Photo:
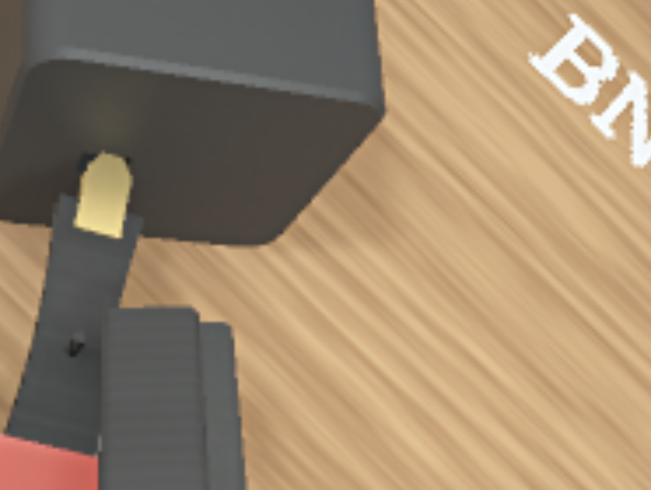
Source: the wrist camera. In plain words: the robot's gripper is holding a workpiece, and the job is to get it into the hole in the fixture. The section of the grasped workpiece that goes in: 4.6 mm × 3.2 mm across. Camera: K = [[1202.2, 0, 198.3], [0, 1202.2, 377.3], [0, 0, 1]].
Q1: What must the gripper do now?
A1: Swing the workpiece's tail end 12 degrees right, pivoting on its tip. Move the workpiece 0.8 mm left and 2.0 mm farther from the camera. Then guide it straight in.
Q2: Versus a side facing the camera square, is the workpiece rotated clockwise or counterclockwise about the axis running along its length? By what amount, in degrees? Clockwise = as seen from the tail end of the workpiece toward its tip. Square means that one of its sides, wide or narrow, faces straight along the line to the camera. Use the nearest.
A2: Unclear from this view: somewhere between 13 degrees clockwise and 23 degrees counterclockwise. A closer look or another angle would help.
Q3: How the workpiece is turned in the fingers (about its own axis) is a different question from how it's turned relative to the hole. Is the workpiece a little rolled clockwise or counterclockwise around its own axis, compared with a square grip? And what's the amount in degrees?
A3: Hard to tell from this view: somewhere between 29 degrees clockwise and 7 degrees counterclockwise. I'd look again from closer, or from another side.
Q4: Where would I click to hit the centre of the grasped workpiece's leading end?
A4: (110, 158)
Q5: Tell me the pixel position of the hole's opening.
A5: (103, 164)
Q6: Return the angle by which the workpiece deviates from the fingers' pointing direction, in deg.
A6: 28
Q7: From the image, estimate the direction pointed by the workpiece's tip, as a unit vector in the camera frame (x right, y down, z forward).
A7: [0.16, -0.93, 0.32]
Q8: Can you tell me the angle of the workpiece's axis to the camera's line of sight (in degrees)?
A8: 62
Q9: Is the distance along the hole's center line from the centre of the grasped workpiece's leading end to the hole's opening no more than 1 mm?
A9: yes
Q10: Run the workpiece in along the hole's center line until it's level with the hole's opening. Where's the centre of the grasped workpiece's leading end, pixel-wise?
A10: (110, 154)
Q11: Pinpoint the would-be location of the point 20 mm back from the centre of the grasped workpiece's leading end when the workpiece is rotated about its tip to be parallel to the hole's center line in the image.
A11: (114, 340)
